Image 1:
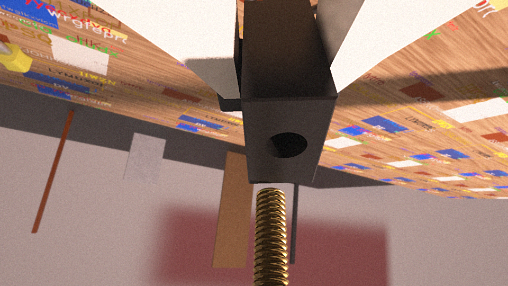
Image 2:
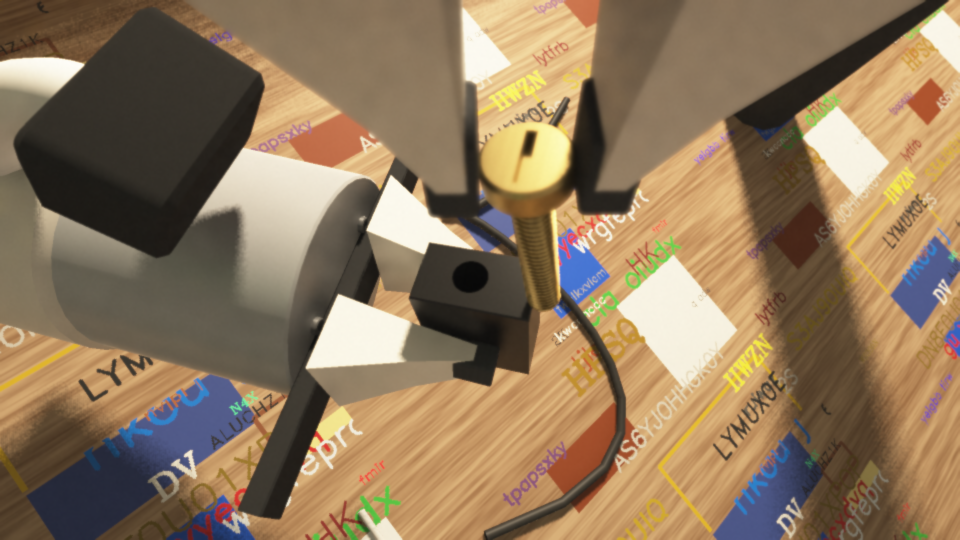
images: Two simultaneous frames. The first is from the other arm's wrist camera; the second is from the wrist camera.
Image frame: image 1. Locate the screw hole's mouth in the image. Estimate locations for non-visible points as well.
(285, 146)
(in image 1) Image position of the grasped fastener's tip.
(270, 194)
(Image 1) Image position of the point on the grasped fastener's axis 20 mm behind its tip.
(270, 274)
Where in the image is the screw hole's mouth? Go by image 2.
(470, 276)
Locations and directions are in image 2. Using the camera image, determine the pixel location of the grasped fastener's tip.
(543, 297)
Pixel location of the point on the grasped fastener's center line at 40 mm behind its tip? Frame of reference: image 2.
(530, 194)
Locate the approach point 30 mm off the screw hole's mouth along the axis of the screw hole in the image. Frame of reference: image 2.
(455, 201)
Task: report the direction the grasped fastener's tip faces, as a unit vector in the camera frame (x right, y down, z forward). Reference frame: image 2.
[0.17, 0.48, 0.86]
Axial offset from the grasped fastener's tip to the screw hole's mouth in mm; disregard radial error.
1.9 mm
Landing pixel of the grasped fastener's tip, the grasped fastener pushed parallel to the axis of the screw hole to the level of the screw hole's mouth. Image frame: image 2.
(543, 301)
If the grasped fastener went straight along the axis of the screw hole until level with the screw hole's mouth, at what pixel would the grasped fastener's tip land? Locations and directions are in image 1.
(270, 188)
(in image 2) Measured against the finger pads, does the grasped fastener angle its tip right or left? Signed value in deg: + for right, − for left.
8
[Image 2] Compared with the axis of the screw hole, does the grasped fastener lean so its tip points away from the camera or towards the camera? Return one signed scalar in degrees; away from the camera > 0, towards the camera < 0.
1
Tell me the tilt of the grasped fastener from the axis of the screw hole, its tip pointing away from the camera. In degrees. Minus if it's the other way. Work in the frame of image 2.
1
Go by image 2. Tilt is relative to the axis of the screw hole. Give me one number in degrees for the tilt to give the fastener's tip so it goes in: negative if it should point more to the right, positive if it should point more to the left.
+5°
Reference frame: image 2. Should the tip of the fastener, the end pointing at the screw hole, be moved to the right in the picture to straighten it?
No
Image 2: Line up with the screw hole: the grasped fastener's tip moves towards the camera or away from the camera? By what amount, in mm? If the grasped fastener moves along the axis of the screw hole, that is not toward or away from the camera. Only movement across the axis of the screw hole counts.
away, 8.4 mm
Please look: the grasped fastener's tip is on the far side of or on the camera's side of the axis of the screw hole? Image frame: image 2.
camera's side
